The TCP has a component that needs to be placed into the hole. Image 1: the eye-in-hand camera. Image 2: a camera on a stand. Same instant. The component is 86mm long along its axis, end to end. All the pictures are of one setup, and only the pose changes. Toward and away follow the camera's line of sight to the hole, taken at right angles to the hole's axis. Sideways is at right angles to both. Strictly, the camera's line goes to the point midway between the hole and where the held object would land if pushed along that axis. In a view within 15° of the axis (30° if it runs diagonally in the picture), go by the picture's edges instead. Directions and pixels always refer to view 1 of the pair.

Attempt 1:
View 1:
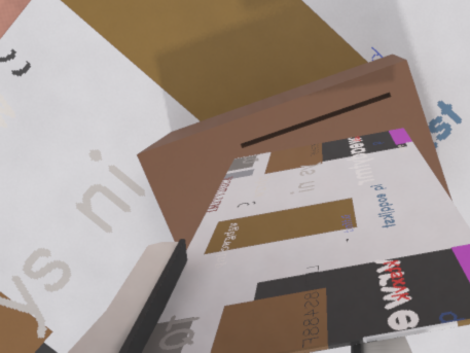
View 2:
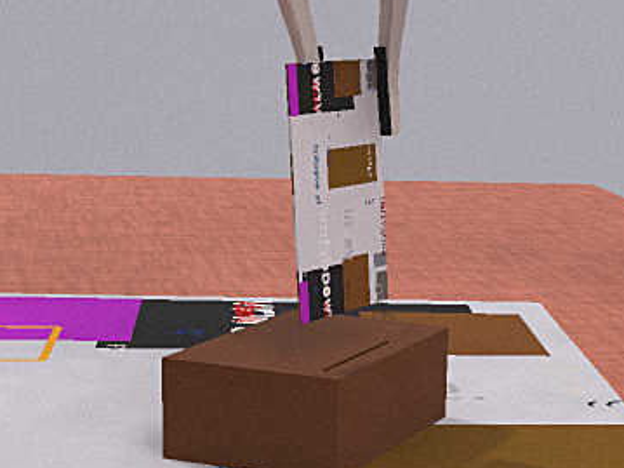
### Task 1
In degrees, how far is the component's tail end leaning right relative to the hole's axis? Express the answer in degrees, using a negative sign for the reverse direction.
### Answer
+1

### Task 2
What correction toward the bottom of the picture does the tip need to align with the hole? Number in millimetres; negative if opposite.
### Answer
-5

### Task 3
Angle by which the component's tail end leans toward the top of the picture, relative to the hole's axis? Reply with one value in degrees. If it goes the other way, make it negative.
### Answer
-4

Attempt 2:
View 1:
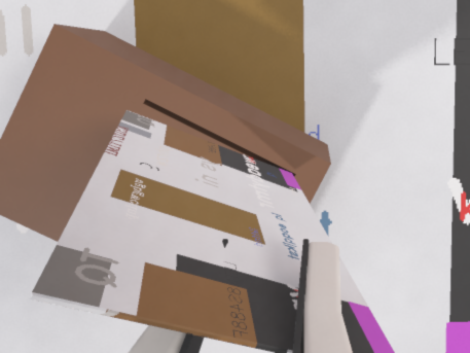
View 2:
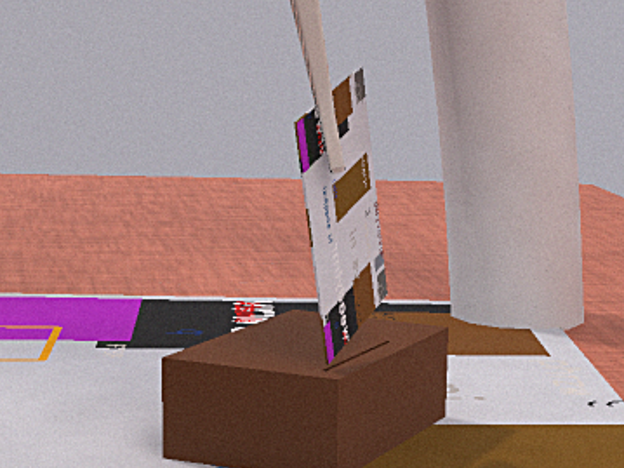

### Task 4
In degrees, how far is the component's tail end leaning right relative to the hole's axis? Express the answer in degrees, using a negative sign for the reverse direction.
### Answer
+15

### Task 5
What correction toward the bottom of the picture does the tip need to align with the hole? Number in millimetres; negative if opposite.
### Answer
0

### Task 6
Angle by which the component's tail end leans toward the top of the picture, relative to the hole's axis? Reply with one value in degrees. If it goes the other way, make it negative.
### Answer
-8

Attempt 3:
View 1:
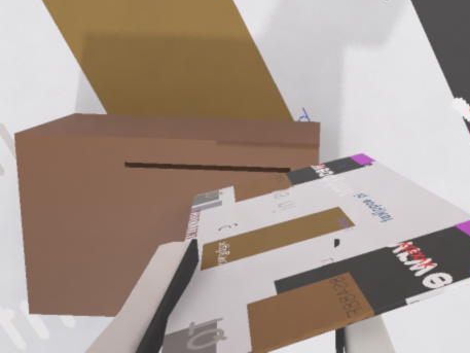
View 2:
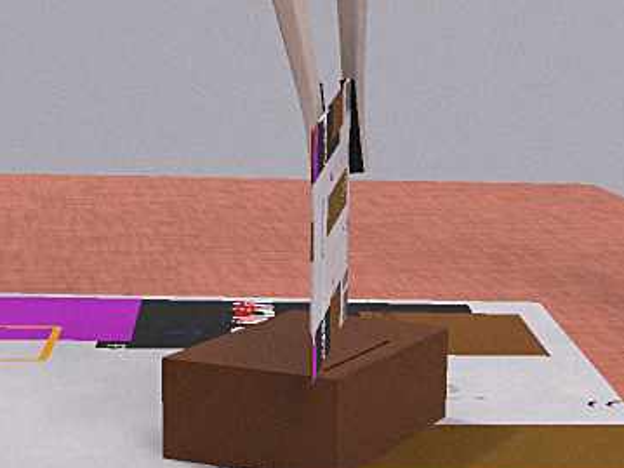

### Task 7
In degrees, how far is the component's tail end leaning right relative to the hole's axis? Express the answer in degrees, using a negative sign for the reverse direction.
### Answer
+9

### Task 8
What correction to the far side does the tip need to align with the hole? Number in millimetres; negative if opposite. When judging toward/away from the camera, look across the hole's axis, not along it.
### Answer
+13

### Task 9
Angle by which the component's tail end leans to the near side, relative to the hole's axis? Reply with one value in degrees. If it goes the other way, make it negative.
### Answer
+12

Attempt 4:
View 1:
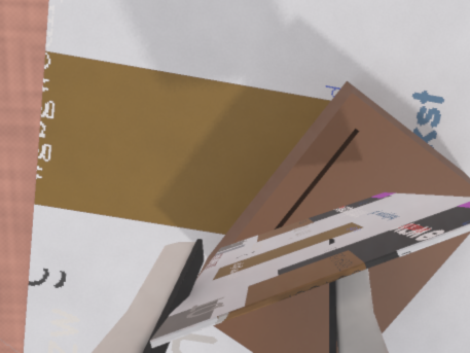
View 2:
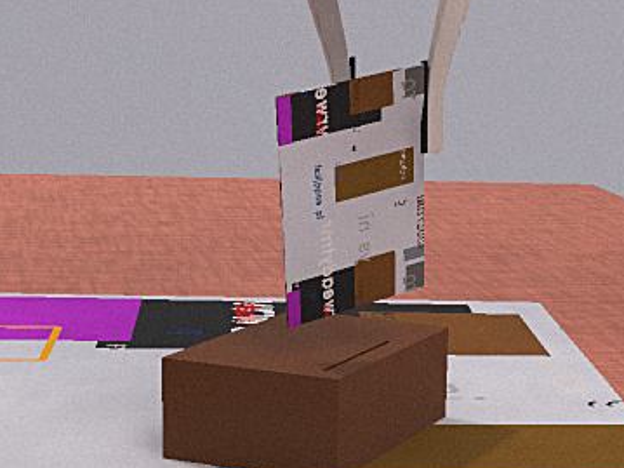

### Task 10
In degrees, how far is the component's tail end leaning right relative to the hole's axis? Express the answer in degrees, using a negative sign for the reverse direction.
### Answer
+5

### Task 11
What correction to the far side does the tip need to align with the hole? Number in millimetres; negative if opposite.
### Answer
-4

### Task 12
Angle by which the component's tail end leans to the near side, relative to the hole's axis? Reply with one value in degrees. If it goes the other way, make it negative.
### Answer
+20

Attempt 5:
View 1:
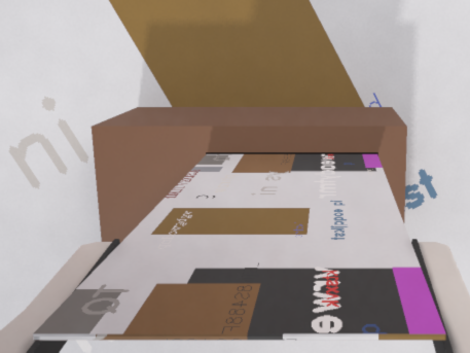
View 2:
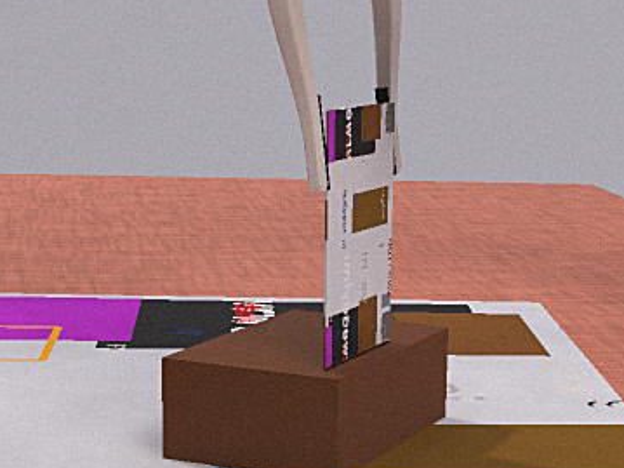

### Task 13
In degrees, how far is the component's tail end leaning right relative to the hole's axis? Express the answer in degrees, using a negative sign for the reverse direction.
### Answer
0

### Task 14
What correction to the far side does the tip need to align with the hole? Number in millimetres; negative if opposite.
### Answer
0

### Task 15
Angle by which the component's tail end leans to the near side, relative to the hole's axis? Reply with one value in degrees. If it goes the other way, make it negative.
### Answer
0
